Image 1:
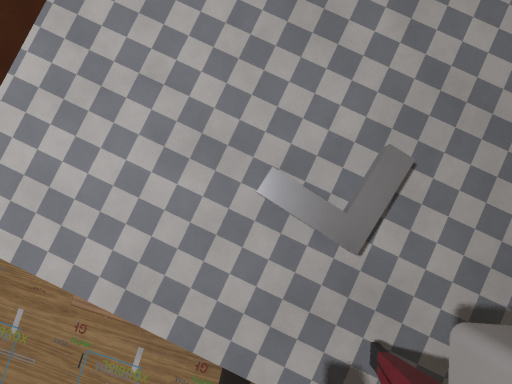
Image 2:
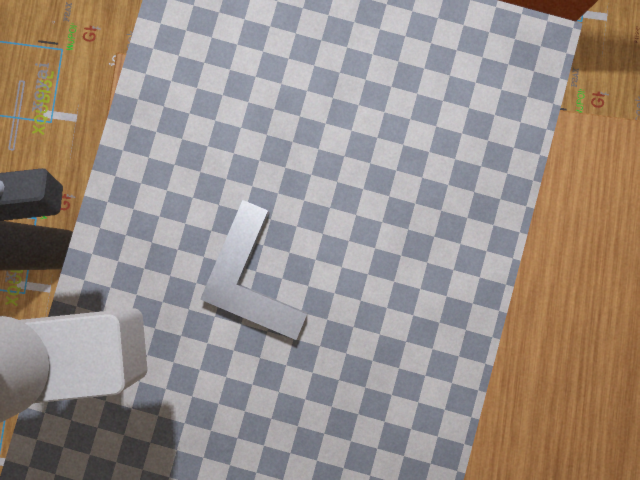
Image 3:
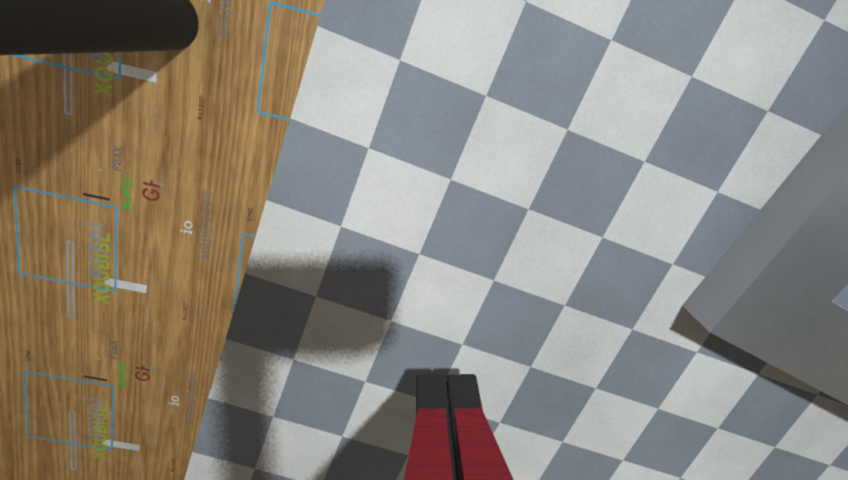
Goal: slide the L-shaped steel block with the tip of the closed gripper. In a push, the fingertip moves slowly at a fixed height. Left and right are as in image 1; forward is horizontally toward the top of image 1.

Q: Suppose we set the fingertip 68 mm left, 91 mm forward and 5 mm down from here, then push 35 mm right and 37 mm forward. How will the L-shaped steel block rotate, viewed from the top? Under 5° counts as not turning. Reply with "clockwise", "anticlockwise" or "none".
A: clockwise
